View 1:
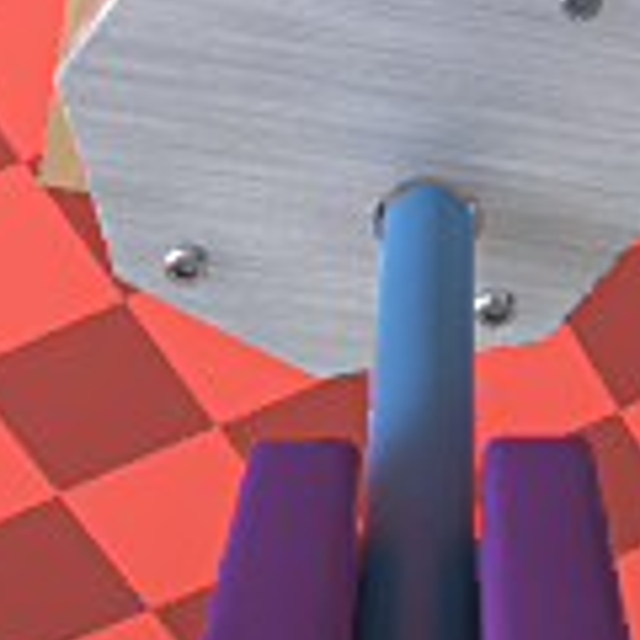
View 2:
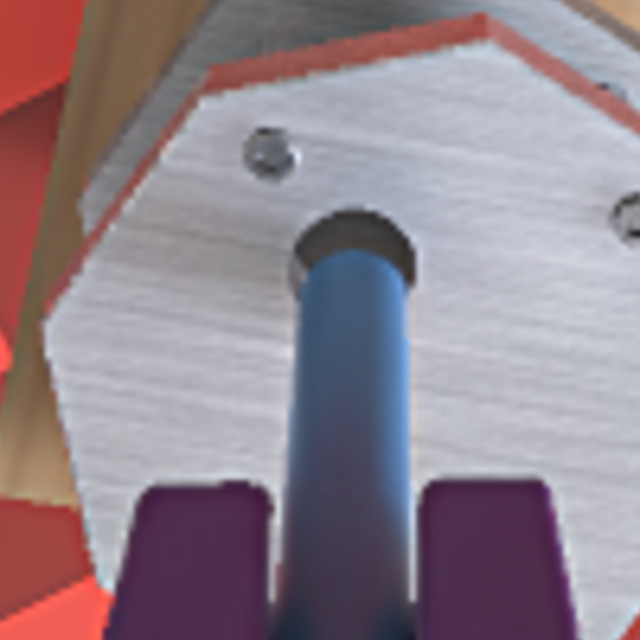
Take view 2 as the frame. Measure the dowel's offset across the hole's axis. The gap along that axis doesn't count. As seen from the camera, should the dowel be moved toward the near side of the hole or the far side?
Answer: near
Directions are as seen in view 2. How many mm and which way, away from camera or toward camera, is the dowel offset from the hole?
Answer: 1.8 mm away from the camera.
